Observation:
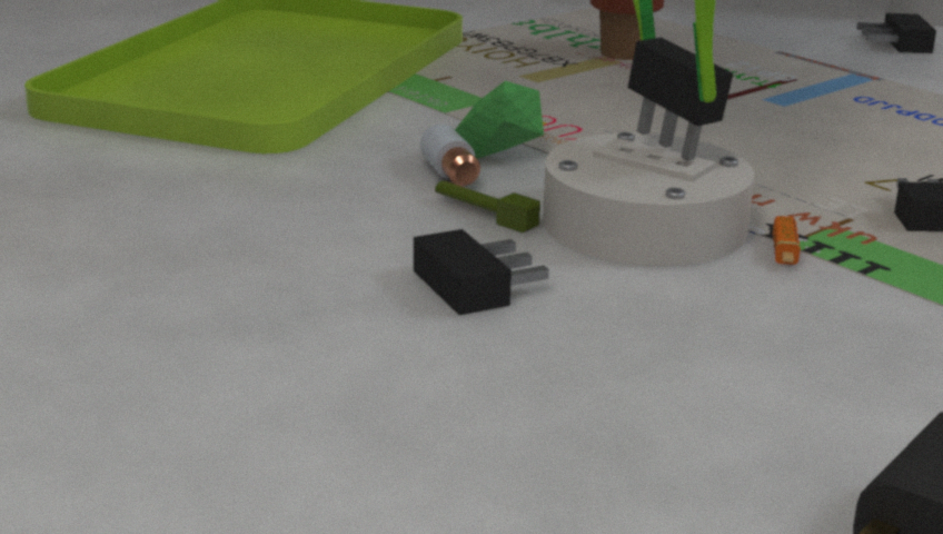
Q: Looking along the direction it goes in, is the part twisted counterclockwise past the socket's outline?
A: No.

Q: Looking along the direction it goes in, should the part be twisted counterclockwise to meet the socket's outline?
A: Yes.

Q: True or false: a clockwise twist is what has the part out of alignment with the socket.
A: True

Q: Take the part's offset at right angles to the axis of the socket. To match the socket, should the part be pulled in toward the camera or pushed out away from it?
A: Pulled in

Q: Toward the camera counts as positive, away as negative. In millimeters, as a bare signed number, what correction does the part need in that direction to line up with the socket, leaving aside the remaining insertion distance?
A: 6.6

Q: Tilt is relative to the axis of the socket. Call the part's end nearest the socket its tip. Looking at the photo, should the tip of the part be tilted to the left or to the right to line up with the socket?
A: To the right.

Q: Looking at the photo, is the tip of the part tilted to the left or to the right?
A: To the left.

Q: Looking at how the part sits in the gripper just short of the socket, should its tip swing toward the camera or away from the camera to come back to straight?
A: Its tip should swing 4° toward the camera.

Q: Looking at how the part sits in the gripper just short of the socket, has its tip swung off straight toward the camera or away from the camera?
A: Its tip has swung 4° away from the camera.

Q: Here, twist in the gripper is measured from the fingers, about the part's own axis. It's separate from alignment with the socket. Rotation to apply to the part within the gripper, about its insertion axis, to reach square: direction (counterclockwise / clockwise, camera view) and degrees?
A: clockwise, 17°

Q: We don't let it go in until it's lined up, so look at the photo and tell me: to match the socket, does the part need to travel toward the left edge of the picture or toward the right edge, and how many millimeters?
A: Toward the left edge, 3.7 mm

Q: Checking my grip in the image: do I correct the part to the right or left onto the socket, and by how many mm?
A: Left, 3.7 mm

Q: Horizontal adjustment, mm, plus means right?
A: -3.7 mm
